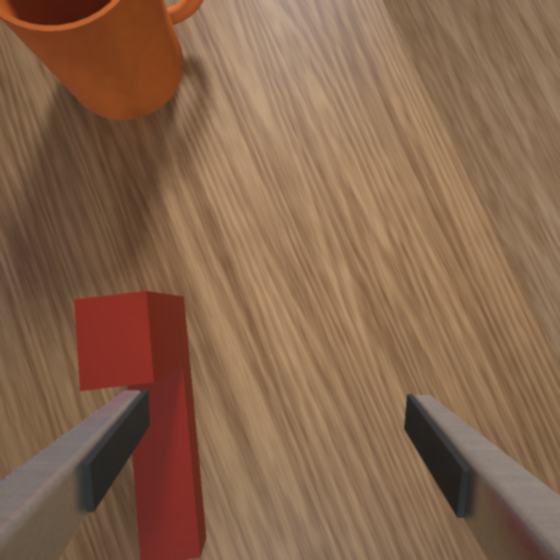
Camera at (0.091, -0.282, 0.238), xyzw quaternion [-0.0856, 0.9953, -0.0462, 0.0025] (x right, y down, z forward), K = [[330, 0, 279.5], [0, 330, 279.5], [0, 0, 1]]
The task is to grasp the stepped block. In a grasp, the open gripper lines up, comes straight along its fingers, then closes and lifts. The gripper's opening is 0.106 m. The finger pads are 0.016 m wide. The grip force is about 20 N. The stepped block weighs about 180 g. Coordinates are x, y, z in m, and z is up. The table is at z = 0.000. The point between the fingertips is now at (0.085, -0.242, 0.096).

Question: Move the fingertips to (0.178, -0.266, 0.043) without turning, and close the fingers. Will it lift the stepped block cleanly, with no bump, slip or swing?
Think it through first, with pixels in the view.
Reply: Open fingertips: (37, 311) and (218, 314)
Their height above the table: 0.043 m
Way in: clear.
The fingers overlap it by 0.028 m from their tips.
Width at the pads: 0.039 m
Once gripped, the pads press on it head-on.
Weight: about 180 g
Center of mass: (152, 386)
The pads can hold that.
Answer: Yes.

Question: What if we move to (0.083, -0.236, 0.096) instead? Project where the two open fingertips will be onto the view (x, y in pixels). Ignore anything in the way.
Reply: (151, 422) and (408, 426)

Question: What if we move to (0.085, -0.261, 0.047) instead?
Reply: (190, 347) and (376, 350)

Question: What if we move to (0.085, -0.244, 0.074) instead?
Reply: (169, 388) and (387, 391)

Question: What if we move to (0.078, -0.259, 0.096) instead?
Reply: (174, 367) and (427, 371)

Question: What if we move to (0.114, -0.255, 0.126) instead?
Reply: (36, 377) and (357, 382)

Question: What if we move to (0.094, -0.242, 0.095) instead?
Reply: (130, 401) and (381, 405)

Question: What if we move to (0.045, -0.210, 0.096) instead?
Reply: (230, 502) and (491, 506)
